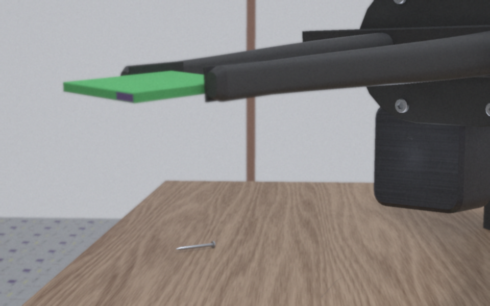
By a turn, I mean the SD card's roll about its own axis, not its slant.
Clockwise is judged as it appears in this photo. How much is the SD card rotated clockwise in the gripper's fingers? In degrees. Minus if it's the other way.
+4

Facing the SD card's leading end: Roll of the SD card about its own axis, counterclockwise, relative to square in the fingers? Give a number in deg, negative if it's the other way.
-4

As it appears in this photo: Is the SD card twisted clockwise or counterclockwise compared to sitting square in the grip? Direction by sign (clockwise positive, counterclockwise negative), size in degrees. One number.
+4

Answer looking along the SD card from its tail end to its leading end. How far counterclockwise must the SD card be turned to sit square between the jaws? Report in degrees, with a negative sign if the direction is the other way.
-4
